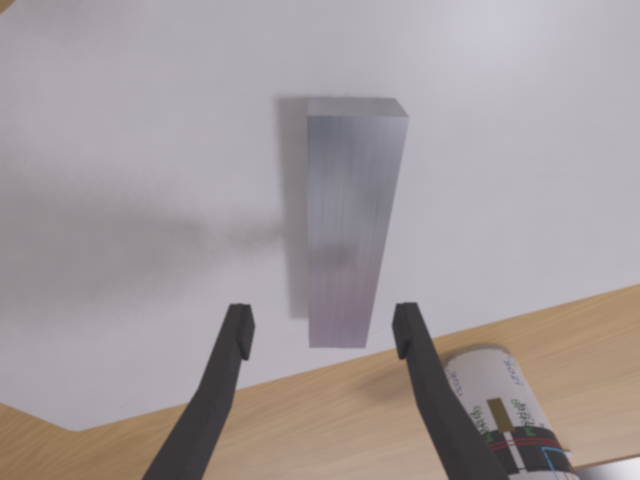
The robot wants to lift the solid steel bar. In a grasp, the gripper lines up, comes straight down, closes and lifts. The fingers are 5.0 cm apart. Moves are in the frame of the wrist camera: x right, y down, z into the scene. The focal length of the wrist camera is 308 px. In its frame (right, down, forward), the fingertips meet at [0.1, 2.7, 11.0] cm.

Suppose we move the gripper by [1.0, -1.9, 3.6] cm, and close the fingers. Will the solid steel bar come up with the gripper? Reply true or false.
true

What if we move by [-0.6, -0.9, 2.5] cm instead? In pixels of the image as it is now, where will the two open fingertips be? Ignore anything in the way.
[253, 281] and [367, 280]

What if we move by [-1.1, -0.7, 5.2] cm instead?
[253, 278] and [349, 277]
